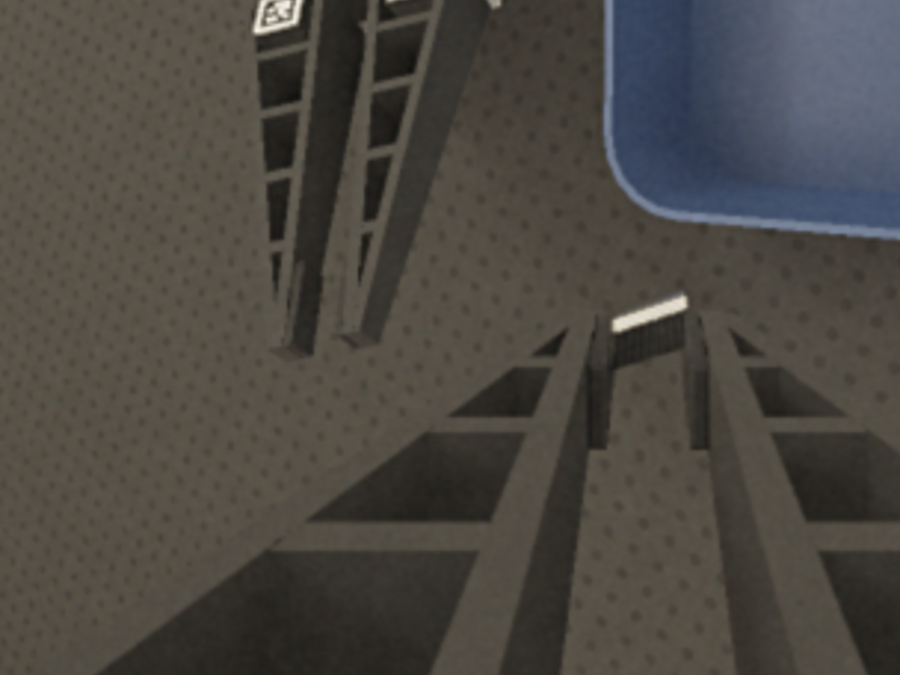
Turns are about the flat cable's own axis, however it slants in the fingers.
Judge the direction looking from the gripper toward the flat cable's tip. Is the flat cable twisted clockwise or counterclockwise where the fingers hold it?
counterclockwise
